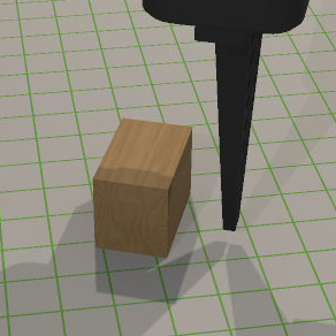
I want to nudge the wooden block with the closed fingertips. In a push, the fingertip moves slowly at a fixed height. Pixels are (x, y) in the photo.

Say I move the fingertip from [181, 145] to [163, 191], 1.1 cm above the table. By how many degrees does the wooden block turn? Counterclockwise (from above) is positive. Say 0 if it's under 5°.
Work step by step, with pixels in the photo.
In the photo, it goes mostly down.
The center of mass is at [144, 186]. Projected to the push's height, it's at [144, 196].
The push's line passes right of the center of mass.
Pushing down, right of the center of mass, turns it clockwise.
Answer: -12
